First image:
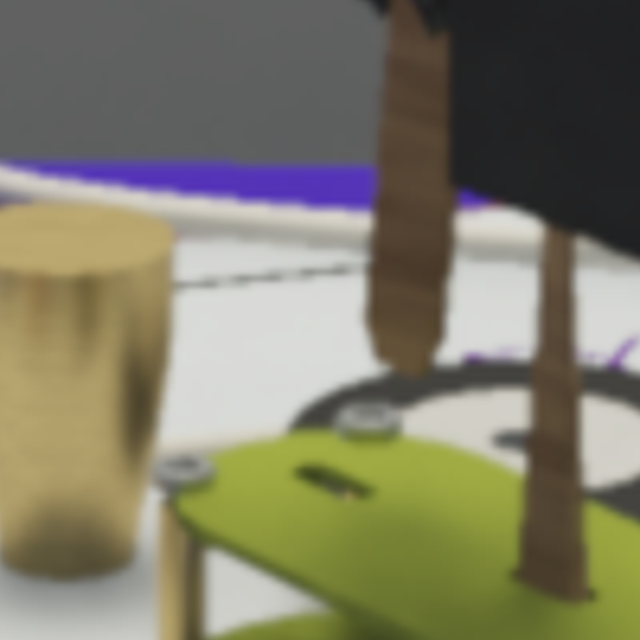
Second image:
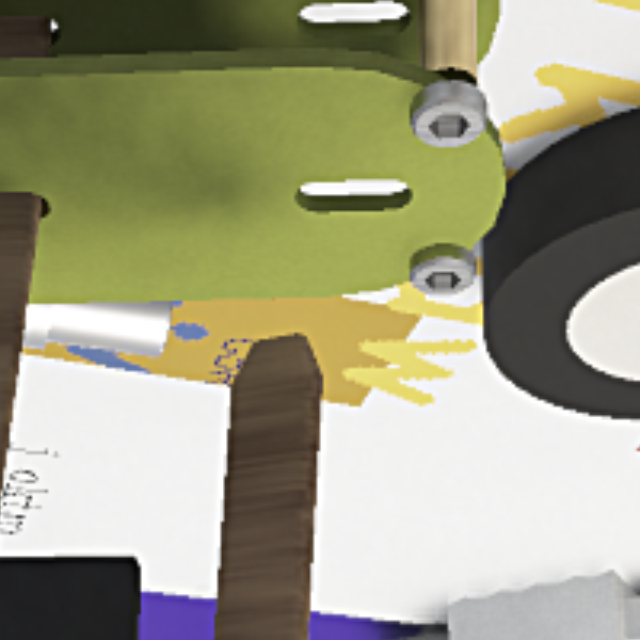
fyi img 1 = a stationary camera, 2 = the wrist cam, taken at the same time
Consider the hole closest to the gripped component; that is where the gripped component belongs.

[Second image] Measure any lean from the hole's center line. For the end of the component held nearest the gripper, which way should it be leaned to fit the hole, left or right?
right
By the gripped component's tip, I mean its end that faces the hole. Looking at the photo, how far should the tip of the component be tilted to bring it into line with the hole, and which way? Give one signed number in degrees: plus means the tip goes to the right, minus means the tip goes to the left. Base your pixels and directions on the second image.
-3°
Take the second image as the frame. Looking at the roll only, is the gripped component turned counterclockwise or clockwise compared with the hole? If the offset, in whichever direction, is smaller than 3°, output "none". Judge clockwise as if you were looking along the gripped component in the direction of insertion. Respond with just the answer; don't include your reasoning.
Counterclockwise
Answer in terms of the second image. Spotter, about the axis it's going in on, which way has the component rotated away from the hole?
Counterclockwise
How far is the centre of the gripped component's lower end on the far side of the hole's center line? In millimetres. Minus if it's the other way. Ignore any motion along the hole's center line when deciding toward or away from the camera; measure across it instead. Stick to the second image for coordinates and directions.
3.1
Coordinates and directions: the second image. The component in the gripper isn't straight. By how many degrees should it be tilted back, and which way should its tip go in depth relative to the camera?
3°, tip away from the camera
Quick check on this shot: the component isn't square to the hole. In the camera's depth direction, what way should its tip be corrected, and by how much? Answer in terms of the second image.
Away from the camera, 3°
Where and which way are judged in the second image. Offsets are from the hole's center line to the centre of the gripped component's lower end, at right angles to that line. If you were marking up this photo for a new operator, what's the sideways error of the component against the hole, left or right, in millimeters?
Left, 6.7 mm
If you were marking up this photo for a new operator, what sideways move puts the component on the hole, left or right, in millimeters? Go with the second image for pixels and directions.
Right, 6.7 mm
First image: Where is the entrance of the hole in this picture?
(333, 481)
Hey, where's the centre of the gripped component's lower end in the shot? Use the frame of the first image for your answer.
(400, 369)
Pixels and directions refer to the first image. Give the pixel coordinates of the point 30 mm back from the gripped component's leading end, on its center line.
(427, 75)
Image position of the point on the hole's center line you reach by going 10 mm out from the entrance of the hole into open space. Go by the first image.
(334, 385)
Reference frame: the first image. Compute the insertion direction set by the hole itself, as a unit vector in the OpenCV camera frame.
[0.00, 0.96, 0.29]
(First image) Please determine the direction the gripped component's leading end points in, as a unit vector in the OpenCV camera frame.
[-0.08, 0.95, 0.29]
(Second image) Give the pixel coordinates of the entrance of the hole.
(353, 196)
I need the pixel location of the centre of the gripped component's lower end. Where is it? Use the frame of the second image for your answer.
(279, 341)
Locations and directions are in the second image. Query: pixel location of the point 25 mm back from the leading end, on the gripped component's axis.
(263, 601)
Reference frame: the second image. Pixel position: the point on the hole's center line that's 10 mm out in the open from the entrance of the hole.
(353, 292)
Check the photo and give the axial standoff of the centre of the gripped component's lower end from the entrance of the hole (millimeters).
13.1 mm
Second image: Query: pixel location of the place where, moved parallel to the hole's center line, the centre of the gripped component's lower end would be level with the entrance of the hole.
(281, 216)
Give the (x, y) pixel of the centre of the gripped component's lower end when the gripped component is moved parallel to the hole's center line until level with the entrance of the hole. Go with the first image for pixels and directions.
(399, 495)
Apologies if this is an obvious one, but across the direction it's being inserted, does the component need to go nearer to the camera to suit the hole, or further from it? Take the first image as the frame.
further
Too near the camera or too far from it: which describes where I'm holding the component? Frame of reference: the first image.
Too near the camera.
